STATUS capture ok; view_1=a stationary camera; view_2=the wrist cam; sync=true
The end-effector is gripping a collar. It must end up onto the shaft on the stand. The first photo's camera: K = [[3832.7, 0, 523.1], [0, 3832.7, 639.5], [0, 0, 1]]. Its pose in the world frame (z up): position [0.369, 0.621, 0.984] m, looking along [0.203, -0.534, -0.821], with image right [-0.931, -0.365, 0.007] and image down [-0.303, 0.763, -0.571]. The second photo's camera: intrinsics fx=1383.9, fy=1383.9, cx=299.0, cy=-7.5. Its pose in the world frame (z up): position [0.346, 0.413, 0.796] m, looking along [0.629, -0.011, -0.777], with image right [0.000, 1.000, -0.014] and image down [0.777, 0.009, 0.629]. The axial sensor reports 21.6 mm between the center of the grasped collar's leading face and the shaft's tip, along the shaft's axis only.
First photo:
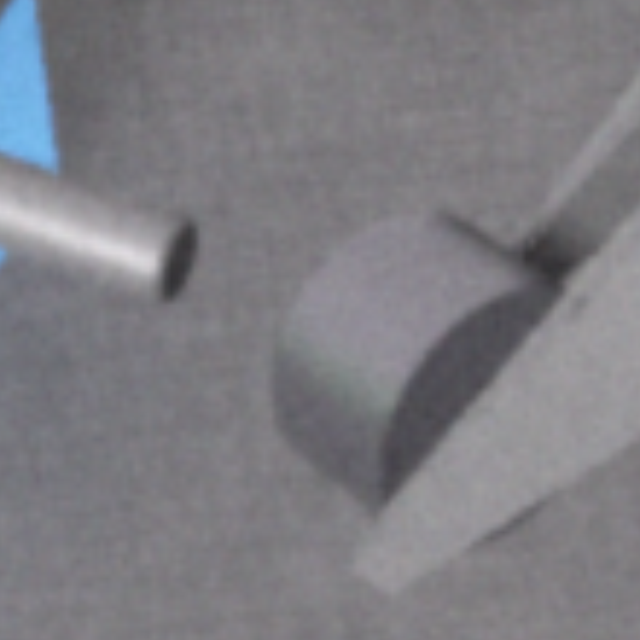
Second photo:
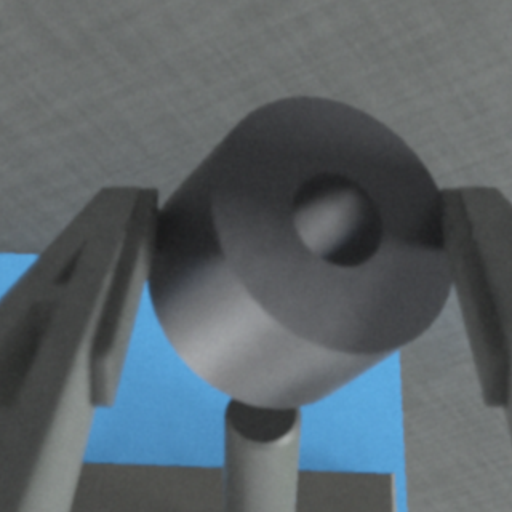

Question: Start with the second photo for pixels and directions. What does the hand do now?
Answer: Tilt the collar's tail end 25 deg left and 14 deg away from the camera, pivoting on its leading end. Shift the collar 0.6 mm right and 1.7 mm toward the camera. Then push it straight on.

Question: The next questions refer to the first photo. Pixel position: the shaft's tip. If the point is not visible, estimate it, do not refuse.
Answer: (179, 262)

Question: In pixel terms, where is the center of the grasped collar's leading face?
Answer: (385, 340)

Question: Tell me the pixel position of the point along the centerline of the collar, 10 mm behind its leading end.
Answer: (450, 386)

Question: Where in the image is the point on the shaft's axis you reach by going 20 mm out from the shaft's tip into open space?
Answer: (366, 328)

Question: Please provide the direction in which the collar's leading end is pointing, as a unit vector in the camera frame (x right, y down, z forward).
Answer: [-0.63, -0.48, 0.60]

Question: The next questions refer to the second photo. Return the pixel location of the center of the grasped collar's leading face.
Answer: (263, 282)

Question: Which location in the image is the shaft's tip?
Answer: (263, 413)

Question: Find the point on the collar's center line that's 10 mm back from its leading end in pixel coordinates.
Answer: (305, 246)

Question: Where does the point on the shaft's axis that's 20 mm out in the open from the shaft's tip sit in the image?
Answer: (267, 305)

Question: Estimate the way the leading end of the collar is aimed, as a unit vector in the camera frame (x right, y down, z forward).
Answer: [-0.46, 0.52, 0.72]

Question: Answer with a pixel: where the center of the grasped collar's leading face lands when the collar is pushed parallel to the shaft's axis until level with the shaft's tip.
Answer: (258, 400)

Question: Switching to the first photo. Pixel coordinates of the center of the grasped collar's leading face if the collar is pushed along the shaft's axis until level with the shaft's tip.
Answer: (183, 269)
